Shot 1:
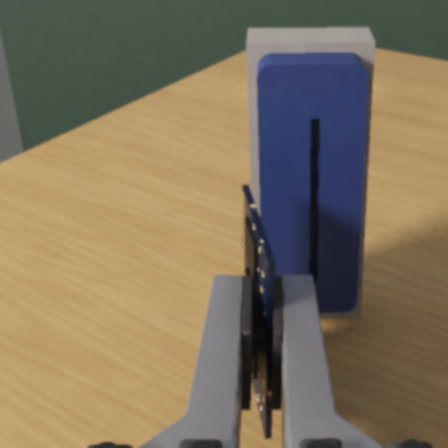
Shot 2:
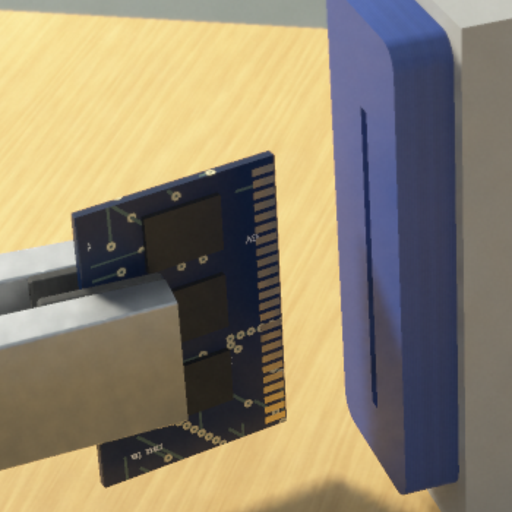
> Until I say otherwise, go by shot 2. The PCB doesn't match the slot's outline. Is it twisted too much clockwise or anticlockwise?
clockwise

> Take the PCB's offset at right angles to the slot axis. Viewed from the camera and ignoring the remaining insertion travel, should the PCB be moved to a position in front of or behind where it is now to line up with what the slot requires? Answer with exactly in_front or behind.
in_front

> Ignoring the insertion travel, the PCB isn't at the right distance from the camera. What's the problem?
It's too far from the camera.

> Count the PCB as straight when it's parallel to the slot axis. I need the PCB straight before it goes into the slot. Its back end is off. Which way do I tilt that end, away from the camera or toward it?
Away from the camera.

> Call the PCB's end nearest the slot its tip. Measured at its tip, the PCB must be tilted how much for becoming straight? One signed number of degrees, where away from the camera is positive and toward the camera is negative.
-9.7°

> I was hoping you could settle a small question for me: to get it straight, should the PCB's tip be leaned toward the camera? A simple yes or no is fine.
Yes

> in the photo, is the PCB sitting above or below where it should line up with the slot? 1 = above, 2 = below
2

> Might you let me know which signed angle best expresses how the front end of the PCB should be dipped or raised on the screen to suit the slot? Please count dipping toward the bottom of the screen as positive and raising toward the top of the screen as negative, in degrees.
+6.0°

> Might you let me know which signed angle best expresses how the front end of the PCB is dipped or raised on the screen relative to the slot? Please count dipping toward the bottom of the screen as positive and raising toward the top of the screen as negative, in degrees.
-6.0°

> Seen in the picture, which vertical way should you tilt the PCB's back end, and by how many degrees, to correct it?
Up, 6.0°
